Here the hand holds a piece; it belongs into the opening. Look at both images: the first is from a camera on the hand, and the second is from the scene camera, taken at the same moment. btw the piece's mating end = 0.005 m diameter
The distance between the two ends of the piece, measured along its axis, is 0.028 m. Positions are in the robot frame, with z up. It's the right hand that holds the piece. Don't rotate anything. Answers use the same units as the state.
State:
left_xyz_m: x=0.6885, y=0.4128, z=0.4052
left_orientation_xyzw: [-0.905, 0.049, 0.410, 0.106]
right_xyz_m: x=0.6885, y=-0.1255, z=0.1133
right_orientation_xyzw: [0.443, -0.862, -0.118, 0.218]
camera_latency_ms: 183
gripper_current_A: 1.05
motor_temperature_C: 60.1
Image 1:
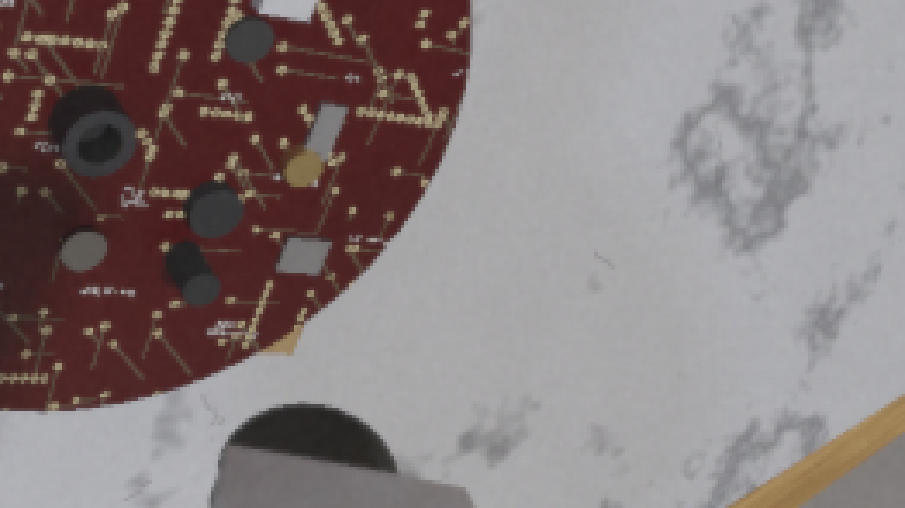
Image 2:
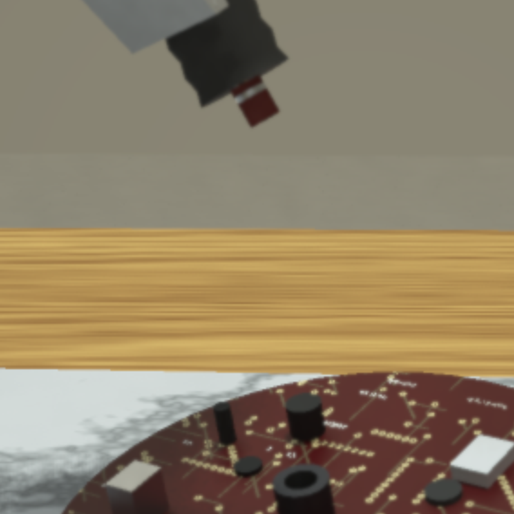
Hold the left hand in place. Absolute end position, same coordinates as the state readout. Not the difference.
x=0.6885, y=0.4128, z=0.4052
